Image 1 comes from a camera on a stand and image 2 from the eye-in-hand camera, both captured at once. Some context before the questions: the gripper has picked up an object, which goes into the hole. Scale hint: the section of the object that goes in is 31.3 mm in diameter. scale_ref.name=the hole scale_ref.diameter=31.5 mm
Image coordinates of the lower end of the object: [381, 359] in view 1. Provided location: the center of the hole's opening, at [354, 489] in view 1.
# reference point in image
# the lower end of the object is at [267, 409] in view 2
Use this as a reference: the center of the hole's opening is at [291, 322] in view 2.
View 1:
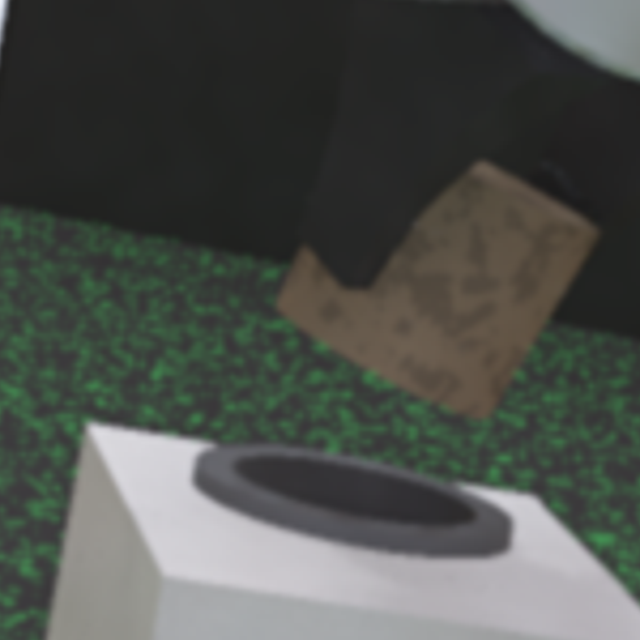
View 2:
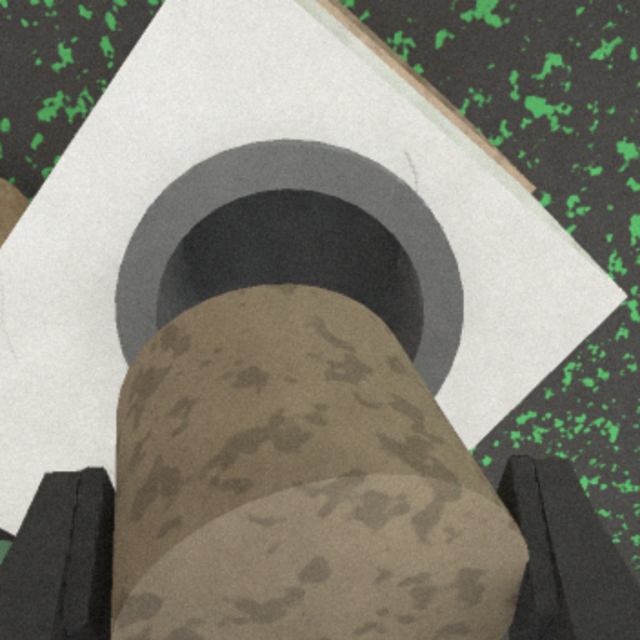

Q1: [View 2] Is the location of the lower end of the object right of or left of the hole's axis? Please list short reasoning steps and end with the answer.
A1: Leading end at [267, 409], hole at [291, 322]
Gap along the axis ≈ 17.4 mm
Pushed straight in, it lands at [271, 340]
Its miss has a component of 18.7 px left
Scale that way ≈ 8.47 px/mm
Offset = 18.7 / 8.47 = 2.2 mm
Answer: Left

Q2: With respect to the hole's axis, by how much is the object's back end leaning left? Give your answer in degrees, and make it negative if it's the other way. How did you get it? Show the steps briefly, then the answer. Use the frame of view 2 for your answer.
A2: Leading end at [267, 409]
20 mm back along its center line: [310, 561]
If it were straight, that would be at [260, 528]
The difference has a component of 51.9 px right
At about 12.18 px/mm, that's 51.9 / 12.18 = 4.3 mm
Its back end leans asin(4.3 / 20) = 12° that way, so its leading end points left
Answer: -12

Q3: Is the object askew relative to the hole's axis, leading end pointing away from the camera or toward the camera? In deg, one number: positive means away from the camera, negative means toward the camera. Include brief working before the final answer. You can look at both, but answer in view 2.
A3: Leading end at [267, 409]
20 mm back along its center line: [310, 561]
If it were straight, that would be at [260, 528]
The difference has a component of 37.9 px away from the camera
At about 9.76 px/mm, that's 37.9 / 9.76 = 3.9 mm
Its back end leans asin(3.9 / 20) = 11° that way, so its leading end points toward the camera
Answer: -11

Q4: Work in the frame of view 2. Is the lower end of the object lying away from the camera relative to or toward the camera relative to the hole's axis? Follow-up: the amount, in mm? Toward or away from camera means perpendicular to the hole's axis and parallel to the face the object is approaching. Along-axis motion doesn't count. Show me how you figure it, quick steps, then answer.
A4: View 2: leading end at [267, 409], hole at [291, 322]
View 1: leading end at [381, 359], hole at [354, 489]
Let g be the gap along the axis, d the offset away from view 2's camera, and s the offset to the right in view 2
s ≈ -2.2 mm
In view 2 it looks 8.9 mm out along the axis: 0.39 g + 0.92 d + 0.03 s = 8.9
In view 1 it looks 16.4 mm out along the axis: 0.98 g - 0.13 d + 0.15 s = 16.4
Solving: g = 17.4 mm, d = 2.4 mm
Answer: Away, 2.4 mm
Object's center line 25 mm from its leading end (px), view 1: [473, 183]
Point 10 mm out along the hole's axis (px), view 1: [368, 412]
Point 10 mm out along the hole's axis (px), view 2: [290, 357]
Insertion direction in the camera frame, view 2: [-0.04, -0.47, 0.88]
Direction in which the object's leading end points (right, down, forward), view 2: [-0.24, -0.63, 0.74]
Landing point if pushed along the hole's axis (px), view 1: [356, 495]
